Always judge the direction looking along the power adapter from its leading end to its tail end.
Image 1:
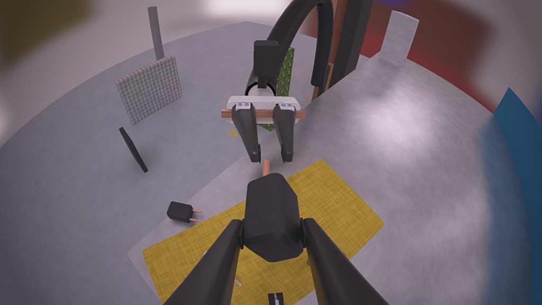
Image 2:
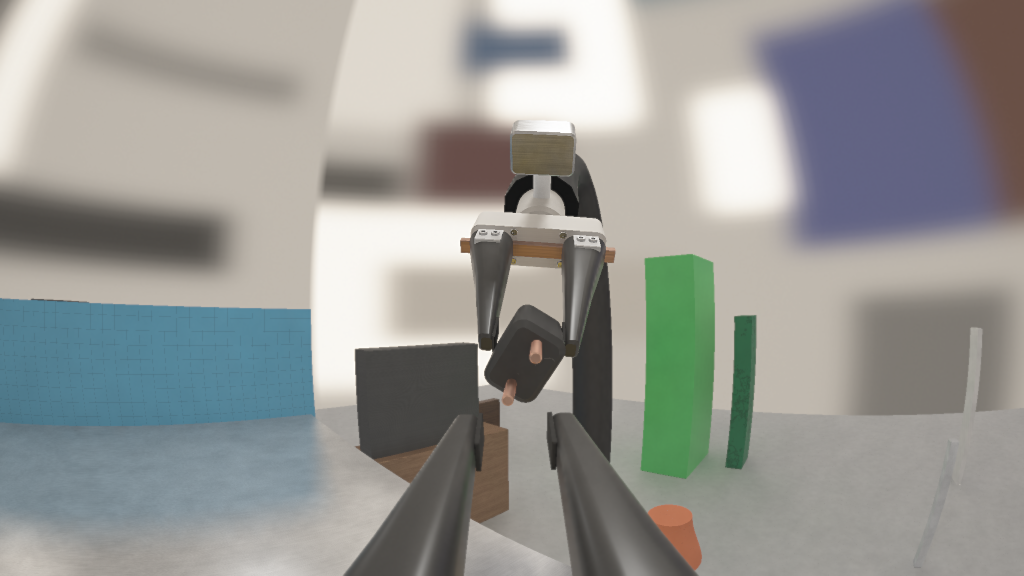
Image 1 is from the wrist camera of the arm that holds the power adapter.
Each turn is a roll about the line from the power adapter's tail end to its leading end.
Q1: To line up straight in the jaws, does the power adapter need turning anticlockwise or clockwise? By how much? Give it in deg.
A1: anticlockwise, 27°
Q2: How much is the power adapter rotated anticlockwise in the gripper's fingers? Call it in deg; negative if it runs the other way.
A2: -27
